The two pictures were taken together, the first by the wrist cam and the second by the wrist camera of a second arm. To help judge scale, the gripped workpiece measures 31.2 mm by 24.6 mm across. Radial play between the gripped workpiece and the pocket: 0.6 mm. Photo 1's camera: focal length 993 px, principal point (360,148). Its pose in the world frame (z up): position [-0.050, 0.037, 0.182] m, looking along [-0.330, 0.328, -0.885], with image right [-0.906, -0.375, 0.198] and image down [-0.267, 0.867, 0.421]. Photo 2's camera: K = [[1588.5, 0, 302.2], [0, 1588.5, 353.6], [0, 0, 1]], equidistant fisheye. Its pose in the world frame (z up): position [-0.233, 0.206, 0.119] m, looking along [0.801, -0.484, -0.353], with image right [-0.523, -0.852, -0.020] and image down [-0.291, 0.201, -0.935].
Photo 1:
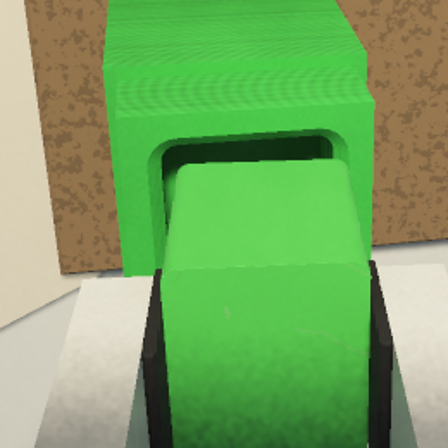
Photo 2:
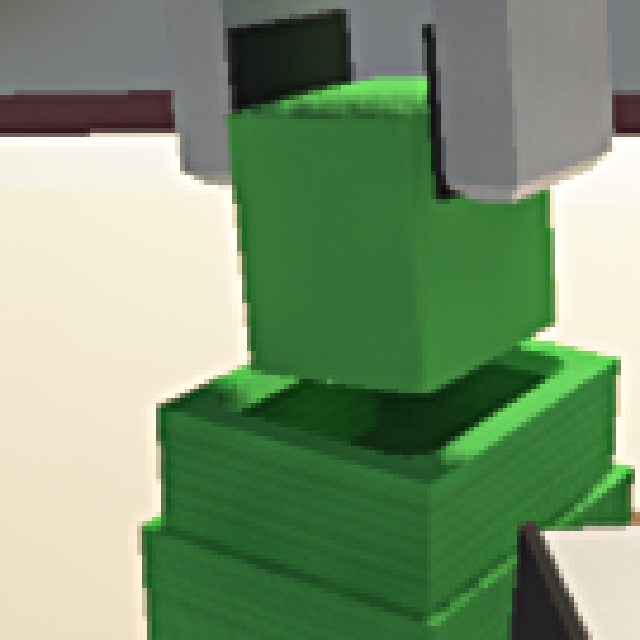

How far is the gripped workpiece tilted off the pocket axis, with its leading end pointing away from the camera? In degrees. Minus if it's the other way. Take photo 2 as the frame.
-4
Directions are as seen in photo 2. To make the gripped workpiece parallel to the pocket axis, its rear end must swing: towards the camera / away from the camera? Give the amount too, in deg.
4° towards
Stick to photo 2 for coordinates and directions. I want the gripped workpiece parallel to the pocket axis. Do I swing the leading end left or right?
Left
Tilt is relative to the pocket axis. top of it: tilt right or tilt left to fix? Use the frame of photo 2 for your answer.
right
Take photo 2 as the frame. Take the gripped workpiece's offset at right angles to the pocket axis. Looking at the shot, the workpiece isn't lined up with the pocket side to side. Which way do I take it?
Left
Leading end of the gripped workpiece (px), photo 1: (265,256)
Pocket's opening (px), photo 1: (252,241)
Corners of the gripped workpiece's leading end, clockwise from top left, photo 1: (175,164), (348,158), (347,339), (188,347)
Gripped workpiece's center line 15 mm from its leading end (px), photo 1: (267,311)
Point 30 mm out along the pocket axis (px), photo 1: (277,360)
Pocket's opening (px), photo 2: (397,381)
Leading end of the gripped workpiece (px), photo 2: (407,344)
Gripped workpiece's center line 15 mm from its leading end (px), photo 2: (399,219)
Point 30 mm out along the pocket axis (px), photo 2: (396,132)
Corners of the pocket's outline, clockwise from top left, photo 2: (226,400), (383,322), (557,361), (413,452)
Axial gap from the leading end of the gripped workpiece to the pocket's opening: 4.8 mm
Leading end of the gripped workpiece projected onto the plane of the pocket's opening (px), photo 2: (407,383)
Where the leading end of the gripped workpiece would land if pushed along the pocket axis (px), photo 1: (262,239)
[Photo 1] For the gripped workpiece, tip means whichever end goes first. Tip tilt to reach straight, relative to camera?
2° toward the camera.
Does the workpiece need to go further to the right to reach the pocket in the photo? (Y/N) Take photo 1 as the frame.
N
